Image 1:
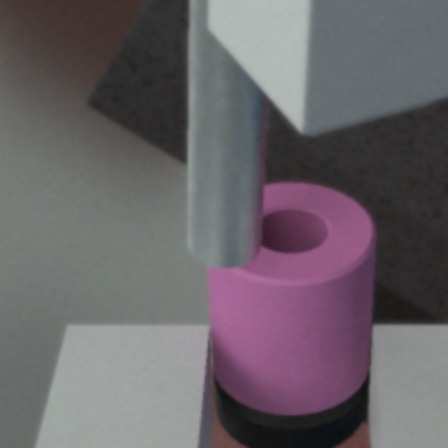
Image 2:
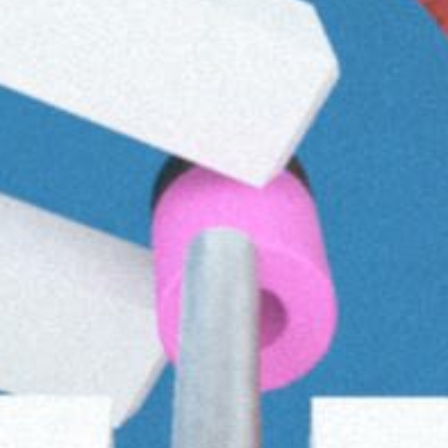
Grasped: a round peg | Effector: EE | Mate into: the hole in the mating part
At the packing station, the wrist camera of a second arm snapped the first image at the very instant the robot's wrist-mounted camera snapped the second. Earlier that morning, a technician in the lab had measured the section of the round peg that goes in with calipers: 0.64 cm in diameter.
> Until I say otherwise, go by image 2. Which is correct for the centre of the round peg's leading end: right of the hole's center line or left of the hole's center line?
Left

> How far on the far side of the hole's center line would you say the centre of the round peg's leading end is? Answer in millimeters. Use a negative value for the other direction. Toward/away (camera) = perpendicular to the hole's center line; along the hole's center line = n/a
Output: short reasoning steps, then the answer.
Image 2: leading end at [222, 259], hole at [247, 322]
Image 1: leading end at [224, 244], hole at [291, 228]
Let g be the gap along the axis, d the offset away from image 2's camera, and s the offset to the right in image 2
s ≈ -1.4 mm
In image 2 it looks -5.4 mm out along the axis: 0.54 g + 0.84 d + 0.01 s = -5.4
In image 1 it looks -1.4 mm out along the axis: 0.8 g + 0.34 d + 0.49 s = -1.4
Solving: g = 2.5 mm, d = -8.0 mm
Answer: -8.0

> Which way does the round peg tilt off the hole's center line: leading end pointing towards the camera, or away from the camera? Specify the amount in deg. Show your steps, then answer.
If it were straight, the round peg would be seen about 30° from end-on
It's seen about 32° from end-on
Its tail end leans 32 - 30 = 2° away from the camera, so its leading end points towards the camera
Answer: Towards, 2 degrees

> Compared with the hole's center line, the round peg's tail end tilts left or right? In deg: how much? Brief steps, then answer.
Leading end at [222, 259]
20 mm back along its center line: [217, 402]
If it were straight, that would be at [238, 396]
The difference has a component of 21.7 px left
At about 13.51 px/mm, that's 21.7 / 13.51 = 1.6 mm
Its tail end leans asin(1.6 / 20) = 5° that way, so its leading end points right
Answer: Left, 5 degrees
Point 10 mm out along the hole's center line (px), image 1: [291, 136]
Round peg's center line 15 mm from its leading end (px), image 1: [229, 100]
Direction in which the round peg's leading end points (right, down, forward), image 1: [-0.06, 0.75, 0.66]
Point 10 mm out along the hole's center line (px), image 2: [256, 386]
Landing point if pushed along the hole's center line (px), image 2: [220, 244]
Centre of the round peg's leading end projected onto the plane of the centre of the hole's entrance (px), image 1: [225, 267]
